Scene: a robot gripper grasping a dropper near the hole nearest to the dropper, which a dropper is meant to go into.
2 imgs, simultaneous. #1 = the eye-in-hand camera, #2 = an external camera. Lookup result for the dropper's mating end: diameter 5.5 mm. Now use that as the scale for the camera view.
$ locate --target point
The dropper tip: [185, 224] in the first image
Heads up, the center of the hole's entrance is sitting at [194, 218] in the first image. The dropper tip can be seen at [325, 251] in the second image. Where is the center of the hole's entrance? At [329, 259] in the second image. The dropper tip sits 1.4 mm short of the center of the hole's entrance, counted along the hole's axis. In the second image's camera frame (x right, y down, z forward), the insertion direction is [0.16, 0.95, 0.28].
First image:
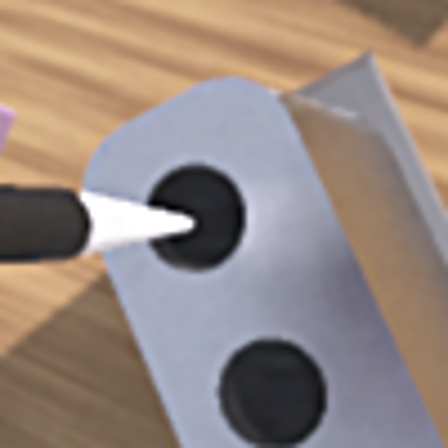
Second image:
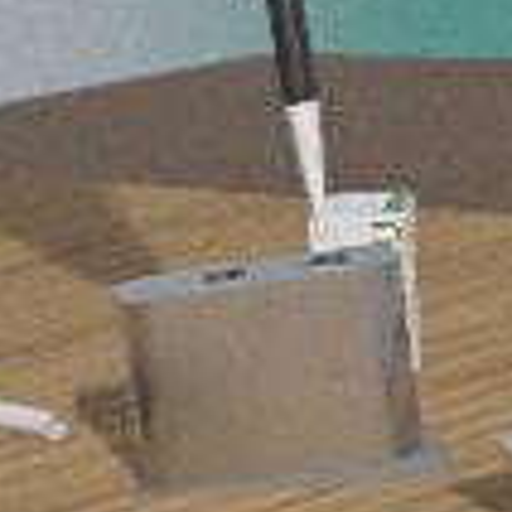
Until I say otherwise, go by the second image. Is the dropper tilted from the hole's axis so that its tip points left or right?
Right
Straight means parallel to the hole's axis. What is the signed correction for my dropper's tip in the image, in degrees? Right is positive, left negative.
-2°
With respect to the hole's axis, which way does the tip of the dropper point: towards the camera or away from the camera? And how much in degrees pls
1° towards
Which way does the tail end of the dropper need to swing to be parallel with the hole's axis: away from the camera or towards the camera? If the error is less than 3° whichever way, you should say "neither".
neither
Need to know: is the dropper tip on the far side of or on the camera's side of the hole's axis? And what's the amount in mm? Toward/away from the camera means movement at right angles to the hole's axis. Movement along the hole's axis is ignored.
0.6 mm to the far side
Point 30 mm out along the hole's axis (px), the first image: [53, 204]
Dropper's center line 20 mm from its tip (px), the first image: [96, 224]
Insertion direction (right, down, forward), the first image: [0.53, 0.03, 0.85]
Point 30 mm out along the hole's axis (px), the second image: [306, 87]
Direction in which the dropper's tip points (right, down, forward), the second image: [0.19, 0.95, 0.26]
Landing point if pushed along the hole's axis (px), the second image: [327, 259]
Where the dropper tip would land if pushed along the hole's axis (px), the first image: [191, 224]
